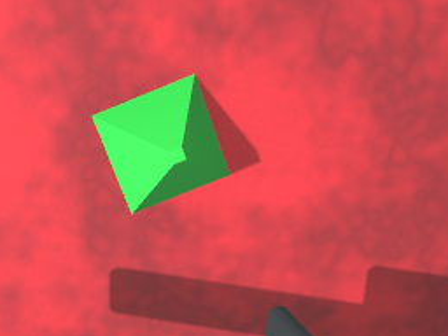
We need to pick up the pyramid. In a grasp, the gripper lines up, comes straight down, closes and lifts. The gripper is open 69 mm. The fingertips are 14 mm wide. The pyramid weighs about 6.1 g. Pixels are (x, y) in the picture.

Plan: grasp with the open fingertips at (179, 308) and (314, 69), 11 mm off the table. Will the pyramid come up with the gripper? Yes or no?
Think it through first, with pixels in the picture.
Way in: clear.
Between the pads: nothing. They close 5 mm to the side of it.
Answer: No
